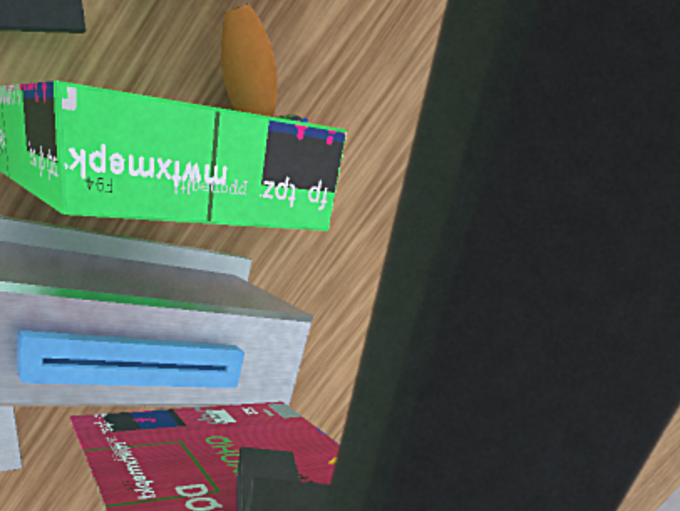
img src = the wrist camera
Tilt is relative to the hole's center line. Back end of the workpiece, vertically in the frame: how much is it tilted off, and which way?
4.8°, up

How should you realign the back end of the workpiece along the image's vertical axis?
Tilt it down

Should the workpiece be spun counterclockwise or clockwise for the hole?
Clockwise

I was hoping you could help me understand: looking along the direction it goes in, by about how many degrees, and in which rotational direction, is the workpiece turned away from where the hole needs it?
6.2° counterclockwise

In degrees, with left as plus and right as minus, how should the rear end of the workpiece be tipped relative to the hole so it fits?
-4.3°
